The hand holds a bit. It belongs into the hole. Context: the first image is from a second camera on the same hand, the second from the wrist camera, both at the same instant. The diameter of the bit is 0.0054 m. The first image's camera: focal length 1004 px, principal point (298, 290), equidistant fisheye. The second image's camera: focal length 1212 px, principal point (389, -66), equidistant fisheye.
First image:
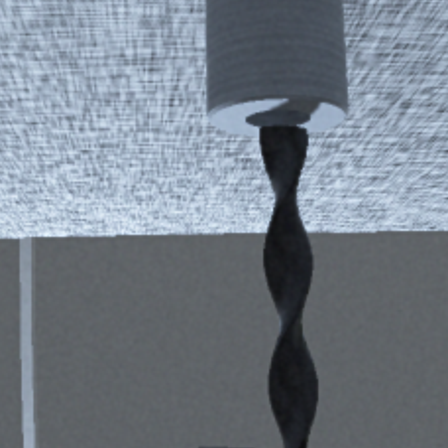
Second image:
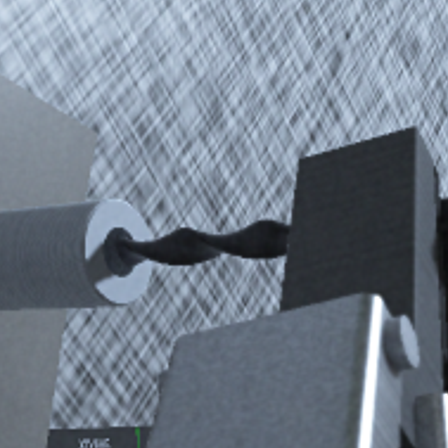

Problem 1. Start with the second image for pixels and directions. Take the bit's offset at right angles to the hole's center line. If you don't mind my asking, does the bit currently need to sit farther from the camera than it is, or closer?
farther

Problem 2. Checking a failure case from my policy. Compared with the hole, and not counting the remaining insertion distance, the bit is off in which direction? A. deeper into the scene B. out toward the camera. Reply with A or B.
B
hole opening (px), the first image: (278, 119)
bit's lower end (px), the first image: (283, 128)
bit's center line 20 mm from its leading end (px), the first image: (290, 312)
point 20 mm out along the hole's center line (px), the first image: (284, 301)
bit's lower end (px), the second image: (123, 251)
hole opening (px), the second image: (120, 252)
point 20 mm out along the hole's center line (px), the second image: (232, 242)
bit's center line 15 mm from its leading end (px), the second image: (207, 244)
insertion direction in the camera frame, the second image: [-0.87, 0.21, 0.44]
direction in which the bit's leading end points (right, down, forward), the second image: [-0.87, 0.21, 0.44]
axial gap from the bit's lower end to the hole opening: 1.2 mm
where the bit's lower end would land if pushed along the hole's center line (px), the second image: (116, 251)
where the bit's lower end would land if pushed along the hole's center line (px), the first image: (283, 117)

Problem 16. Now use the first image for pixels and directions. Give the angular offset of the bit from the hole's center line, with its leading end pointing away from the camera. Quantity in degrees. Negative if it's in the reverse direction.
0
